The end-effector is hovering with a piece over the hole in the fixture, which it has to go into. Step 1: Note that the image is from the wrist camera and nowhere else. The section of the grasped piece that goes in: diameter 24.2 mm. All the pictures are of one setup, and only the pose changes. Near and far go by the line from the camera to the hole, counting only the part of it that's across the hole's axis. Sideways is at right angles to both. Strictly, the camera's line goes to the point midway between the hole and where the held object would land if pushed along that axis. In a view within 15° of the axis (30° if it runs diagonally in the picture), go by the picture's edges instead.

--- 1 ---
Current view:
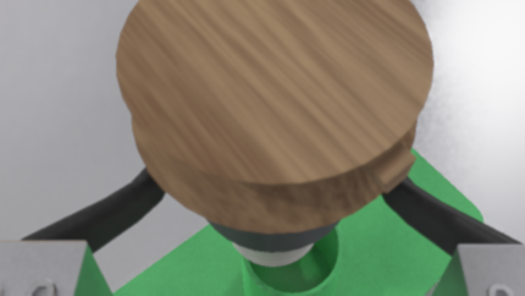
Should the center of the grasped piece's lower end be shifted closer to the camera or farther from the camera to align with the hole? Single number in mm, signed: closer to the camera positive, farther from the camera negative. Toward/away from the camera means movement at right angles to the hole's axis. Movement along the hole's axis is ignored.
1
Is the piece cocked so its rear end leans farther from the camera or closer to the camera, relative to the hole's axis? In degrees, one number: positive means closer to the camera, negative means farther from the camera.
0
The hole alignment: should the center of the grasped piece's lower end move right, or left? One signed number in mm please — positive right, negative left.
5
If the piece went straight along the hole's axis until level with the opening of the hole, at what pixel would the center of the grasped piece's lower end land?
x=273, y=238
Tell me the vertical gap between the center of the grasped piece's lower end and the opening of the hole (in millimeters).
11

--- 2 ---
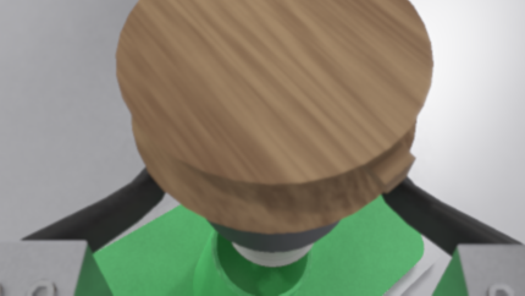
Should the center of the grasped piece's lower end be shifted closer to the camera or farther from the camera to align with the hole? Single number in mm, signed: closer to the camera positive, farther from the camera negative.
2
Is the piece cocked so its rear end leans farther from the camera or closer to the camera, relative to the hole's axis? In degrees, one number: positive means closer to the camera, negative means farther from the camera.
8
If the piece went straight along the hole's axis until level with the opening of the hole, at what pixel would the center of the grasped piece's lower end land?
x=263, y=236
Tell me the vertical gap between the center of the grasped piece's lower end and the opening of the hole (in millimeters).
10

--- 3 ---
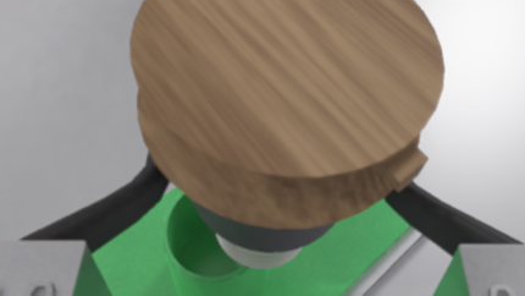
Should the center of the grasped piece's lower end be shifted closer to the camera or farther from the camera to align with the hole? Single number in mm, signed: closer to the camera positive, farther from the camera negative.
-2
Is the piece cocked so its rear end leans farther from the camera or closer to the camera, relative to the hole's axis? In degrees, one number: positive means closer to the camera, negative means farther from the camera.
-1
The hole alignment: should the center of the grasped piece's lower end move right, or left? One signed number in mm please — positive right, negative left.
-12
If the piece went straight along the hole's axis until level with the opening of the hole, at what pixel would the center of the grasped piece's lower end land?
x=261, y=226
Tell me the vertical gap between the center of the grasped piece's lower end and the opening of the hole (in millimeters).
3

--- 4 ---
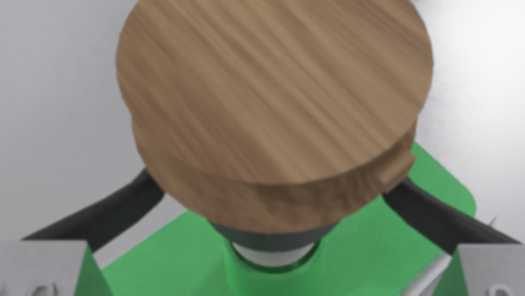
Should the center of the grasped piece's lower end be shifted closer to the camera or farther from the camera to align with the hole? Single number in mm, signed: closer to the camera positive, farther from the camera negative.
0
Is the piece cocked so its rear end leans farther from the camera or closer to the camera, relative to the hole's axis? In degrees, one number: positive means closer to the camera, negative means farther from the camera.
0
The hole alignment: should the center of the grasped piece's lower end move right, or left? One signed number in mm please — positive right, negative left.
0
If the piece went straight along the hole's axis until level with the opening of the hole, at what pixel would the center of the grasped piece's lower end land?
x=273, y=222
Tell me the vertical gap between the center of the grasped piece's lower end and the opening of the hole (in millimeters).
2

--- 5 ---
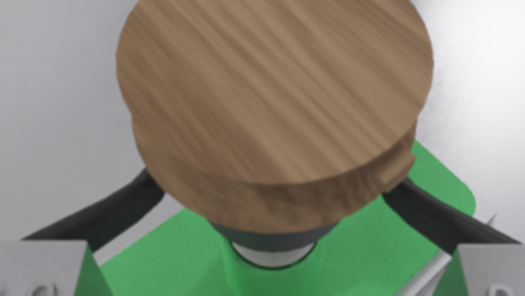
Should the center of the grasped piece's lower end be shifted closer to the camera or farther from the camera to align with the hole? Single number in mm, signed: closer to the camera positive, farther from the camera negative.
0
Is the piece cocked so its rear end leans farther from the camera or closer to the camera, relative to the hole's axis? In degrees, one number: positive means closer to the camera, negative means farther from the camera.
0
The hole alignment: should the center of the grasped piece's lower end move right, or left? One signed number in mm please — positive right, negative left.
0
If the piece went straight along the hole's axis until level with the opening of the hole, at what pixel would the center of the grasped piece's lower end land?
x=273, y=219
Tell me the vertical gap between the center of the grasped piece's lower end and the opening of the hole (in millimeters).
0

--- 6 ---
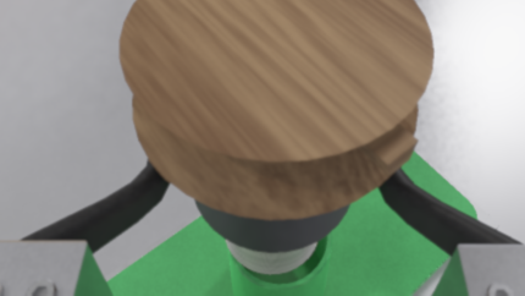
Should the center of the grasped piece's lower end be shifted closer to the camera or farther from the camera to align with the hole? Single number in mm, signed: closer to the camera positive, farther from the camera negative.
-2
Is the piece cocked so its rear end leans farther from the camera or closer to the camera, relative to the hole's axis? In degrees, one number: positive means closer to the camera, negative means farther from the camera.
-2
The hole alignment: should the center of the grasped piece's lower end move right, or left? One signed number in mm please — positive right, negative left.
2
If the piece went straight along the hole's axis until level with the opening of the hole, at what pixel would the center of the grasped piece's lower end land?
x=271, y=240
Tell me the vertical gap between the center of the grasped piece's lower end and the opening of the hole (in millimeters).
7

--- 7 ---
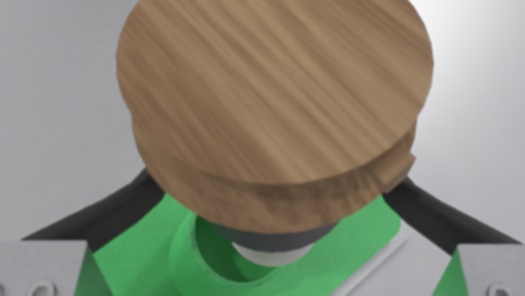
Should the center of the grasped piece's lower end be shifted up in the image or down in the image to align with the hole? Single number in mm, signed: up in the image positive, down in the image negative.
-1
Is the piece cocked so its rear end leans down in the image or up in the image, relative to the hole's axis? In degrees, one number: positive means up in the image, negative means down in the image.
7
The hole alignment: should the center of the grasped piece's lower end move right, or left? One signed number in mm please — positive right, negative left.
-6
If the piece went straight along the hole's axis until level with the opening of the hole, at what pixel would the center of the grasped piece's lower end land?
x=265, y=226
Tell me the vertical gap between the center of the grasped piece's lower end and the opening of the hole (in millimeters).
6

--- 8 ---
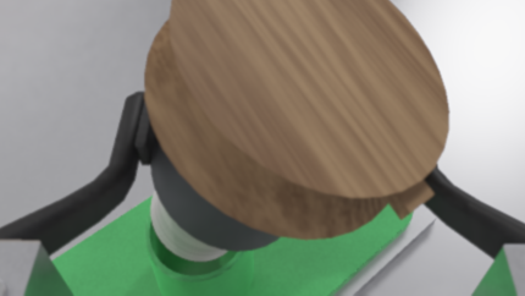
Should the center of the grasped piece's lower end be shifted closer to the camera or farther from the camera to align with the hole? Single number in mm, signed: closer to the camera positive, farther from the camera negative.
0
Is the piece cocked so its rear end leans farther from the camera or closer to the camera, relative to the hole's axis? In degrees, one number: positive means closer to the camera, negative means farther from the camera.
8
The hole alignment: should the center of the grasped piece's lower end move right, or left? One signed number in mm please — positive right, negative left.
0
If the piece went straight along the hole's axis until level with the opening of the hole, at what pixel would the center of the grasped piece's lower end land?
x=198, y=224
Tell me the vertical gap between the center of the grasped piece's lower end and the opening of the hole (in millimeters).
6
